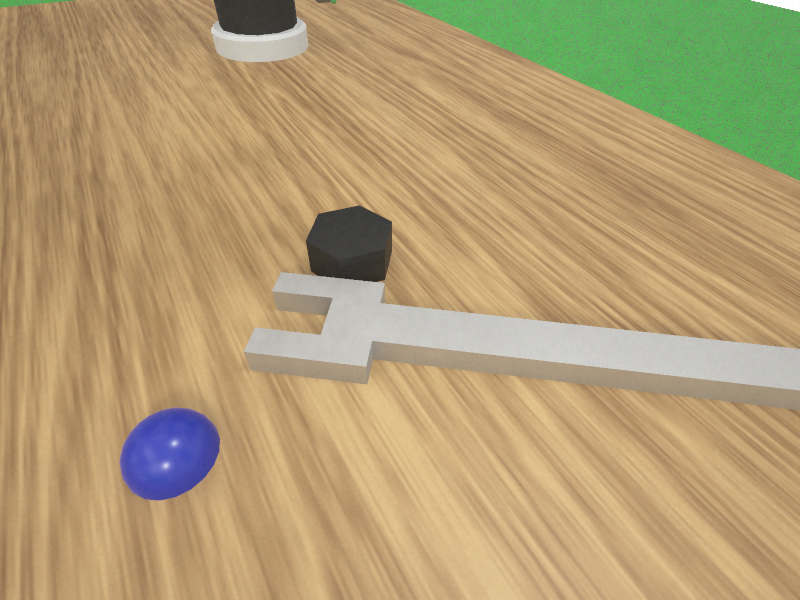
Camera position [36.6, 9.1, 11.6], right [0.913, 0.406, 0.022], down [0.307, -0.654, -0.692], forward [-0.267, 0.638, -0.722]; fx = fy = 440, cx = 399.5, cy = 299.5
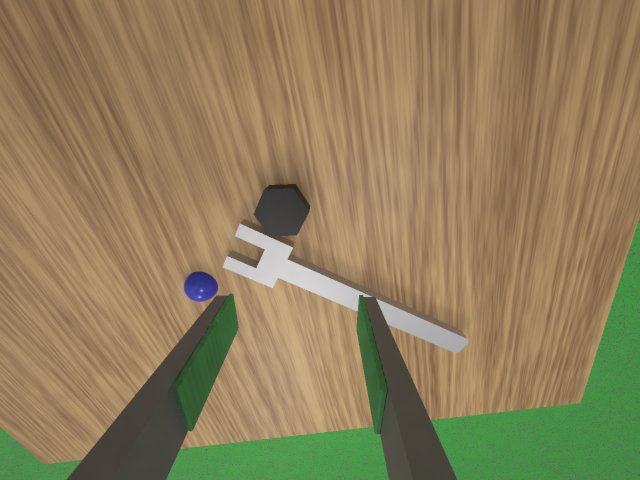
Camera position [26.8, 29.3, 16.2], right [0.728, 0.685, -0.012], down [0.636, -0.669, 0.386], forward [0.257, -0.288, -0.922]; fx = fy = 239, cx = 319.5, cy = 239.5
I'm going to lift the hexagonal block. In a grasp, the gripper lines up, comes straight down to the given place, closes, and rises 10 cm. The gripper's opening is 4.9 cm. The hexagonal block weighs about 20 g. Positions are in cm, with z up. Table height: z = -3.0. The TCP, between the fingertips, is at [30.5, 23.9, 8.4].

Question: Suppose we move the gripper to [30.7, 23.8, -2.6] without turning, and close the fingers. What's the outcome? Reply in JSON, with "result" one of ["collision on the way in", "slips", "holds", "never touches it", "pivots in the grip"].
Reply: {"result": "collision on the way in"}

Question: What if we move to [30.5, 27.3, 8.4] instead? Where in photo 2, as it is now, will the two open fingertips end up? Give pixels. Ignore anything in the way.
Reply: [291, 256] and [426, 257]

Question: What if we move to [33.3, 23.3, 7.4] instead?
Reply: [283, 337] and [386, 339]

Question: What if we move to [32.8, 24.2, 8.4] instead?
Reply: [285, 336] and [400, 338]

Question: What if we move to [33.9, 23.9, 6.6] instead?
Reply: [303, 326] and [399, 327]
